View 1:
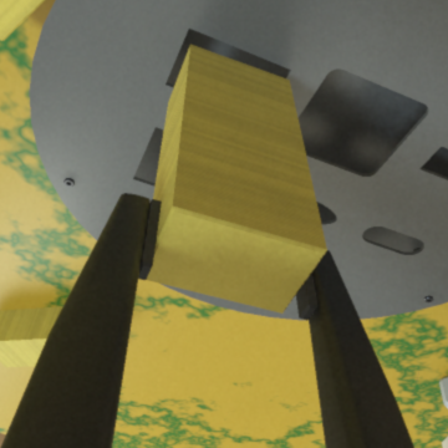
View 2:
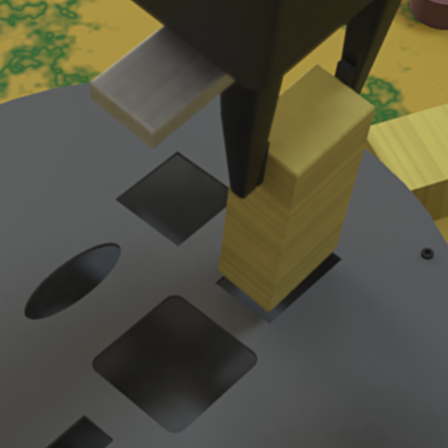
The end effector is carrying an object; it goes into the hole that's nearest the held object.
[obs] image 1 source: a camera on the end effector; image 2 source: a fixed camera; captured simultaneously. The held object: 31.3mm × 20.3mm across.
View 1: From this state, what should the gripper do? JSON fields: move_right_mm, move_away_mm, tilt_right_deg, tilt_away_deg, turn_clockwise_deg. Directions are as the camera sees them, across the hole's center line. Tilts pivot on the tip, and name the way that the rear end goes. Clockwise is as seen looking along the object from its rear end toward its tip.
{"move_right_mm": -0.9, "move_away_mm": -0.2, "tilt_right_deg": -4, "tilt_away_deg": 8, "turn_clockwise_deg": 1}
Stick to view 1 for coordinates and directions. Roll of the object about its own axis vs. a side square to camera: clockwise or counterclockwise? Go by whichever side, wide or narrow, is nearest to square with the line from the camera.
Clockwise
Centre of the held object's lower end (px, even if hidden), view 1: (228, 90)
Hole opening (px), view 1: (227, 77)
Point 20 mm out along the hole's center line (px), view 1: (221, 117)
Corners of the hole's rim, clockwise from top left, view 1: (189, 27), (291, 70), (260, 121), (165, 84)
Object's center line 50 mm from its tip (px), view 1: (230, 196)
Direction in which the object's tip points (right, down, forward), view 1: [-0.03, -0.58, 0.82]
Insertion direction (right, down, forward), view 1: [0.06, -0.67, 0.74]
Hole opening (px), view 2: (279, 270)
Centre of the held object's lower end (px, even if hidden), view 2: (277, 260)
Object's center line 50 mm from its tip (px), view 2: (297, 165)
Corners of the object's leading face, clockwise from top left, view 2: (220, 271), (286, 211), (333, 249), (268, 311)
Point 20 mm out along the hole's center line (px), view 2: (280, 229)
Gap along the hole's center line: 0.0062 m
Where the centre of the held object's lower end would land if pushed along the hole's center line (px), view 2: (277, 272)
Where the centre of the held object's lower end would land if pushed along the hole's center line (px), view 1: (229, 78)
